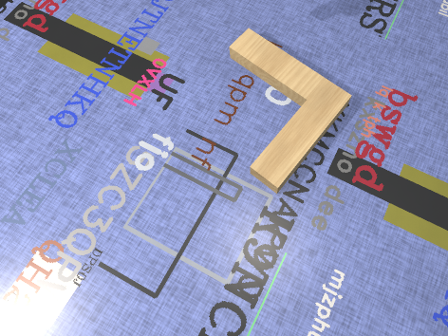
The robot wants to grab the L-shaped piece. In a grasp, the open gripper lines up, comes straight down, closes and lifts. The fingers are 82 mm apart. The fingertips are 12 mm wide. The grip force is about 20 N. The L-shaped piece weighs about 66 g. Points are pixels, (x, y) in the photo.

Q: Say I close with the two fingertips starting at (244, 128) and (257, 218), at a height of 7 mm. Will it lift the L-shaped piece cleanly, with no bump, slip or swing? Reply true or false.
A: false
